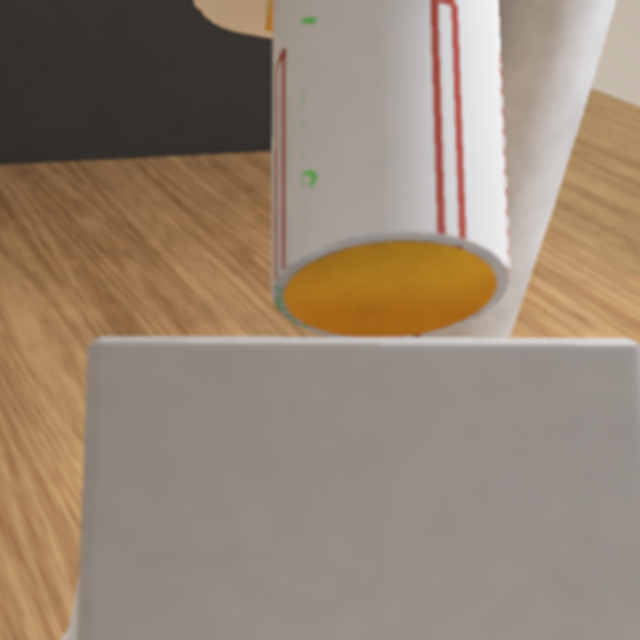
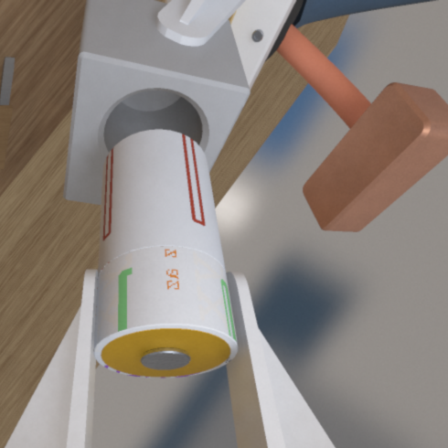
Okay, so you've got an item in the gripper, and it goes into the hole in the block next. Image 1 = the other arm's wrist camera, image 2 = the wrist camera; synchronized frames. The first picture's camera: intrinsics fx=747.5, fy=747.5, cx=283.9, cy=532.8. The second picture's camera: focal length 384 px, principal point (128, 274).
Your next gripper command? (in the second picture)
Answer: It's lined up and straight, so push it straight in.
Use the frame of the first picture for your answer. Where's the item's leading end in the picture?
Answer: (388, 296)
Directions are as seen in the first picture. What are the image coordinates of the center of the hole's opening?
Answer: (390, 406)
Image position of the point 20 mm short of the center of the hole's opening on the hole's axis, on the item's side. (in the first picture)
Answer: (387, 271)
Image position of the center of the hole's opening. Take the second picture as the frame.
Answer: (153, 140)
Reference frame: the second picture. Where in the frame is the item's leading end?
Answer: (154, 173)
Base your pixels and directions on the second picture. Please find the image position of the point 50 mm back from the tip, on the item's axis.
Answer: (162, 313)
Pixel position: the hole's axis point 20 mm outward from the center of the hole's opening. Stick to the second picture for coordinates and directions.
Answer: (155, 182)
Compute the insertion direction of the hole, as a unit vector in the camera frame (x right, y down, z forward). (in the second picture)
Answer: [0.00, -0.84, 0.55]
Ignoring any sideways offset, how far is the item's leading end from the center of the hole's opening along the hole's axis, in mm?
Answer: 16.1 mm
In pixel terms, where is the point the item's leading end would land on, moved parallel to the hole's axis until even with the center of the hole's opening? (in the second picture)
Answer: (153, 140)
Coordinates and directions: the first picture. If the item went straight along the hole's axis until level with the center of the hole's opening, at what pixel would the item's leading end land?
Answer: (391, 406)
